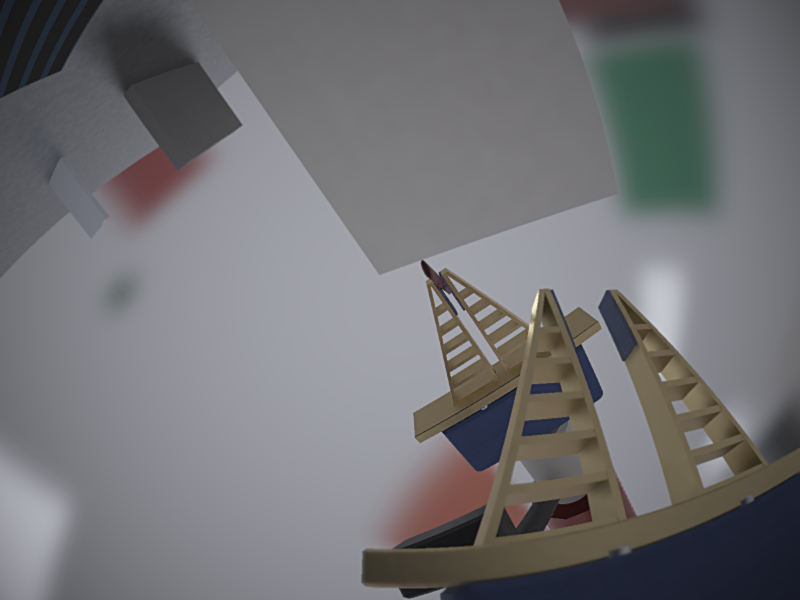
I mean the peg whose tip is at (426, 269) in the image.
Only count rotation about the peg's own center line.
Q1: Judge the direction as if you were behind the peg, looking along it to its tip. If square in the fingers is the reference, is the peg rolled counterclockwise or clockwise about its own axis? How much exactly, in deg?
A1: 7° counterclockwise
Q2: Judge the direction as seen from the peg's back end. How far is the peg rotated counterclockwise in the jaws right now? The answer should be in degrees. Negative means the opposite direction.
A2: 7
